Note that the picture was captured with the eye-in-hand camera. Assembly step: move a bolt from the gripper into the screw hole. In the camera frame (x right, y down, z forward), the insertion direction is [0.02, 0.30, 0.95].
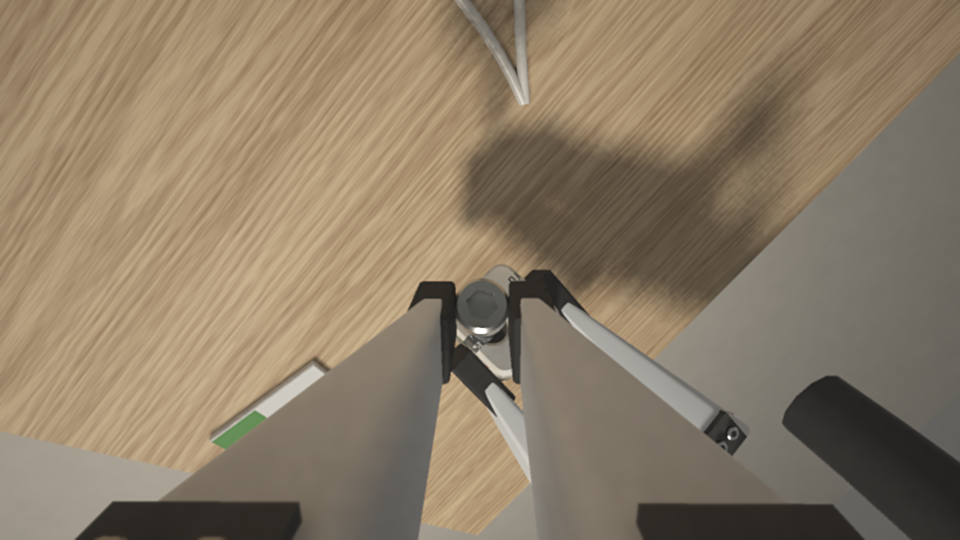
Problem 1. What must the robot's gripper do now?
Shift the bolt 4 mm to the right and 2 mm toward the top of the picture. Then push it straight in.
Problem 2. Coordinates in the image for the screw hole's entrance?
[492, 328]
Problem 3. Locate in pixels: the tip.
[481, 329]
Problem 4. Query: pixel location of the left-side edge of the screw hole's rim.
[477, 328]
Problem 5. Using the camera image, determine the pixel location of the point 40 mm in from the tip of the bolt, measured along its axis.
[481, 307]
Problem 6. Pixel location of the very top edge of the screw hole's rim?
[492, 313]
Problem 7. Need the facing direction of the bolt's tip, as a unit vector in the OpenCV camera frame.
[0.00, 0.28, 0.96]
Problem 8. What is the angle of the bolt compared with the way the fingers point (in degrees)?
33°
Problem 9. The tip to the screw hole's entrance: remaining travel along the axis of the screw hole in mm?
Hard to tell from nearly end-on: probably 0 to 16 mm. A side view would help.
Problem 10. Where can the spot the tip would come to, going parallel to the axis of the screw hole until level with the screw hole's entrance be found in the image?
[482, 332]
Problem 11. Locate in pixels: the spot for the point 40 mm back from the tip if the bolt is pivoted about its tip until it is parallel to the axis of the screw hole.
[479, 304]
